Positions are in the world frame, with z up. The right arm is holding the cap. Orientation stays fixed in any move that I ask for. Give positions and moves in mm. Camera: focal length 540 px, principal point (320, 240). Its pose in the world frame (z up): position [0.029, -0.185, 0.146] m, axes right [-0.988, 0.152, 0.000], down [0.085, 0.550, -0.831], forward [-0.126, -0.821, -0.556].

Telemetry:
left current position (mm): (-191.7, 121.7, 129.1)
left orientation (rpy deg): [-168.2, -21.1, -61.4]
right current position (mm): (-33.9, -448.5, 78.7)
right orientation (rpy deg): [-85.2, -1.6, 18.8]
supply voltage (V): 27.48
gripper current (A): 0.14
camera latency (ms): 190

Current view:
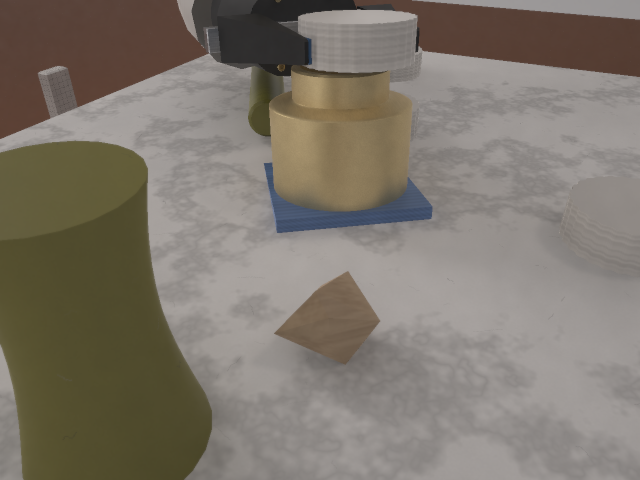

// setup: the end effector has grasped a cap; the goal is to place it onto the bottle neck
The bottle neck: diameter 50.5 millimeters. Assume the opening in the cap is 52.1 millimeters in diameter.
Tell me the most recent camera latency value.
190 ms

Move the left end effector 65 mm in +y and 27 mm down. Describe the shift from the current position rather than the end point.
(0.0, 65.0, -27.0)
